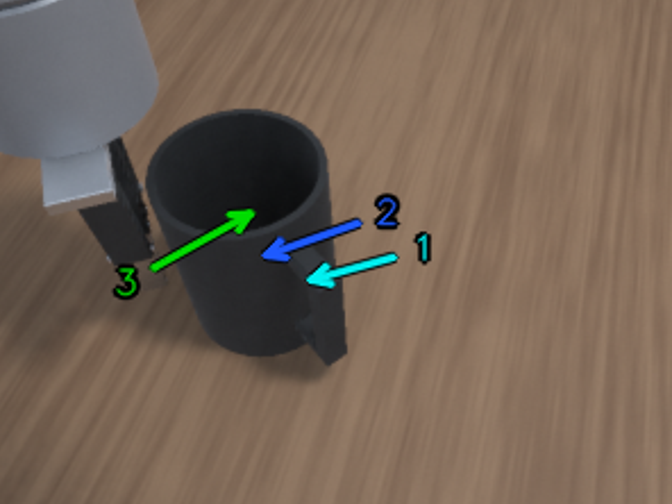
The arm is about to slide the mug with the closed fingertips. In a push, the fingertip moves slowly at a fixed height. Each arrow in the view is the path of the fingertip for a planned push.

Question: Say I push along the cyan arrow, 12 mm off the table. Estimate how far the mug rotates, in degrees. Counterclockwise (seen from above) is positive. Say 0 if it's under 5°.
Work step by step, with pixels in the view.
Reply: The push goes from (393, 257) to (311, 279).
In the view, it goes mostly left.
The center of mass is at (262, 255). Projected to the push's height, it's at (270, 290).
The push's line passes through the center of mass.
Pushing left, through the center of mass, slides it with almost no turn.
Answer: 0
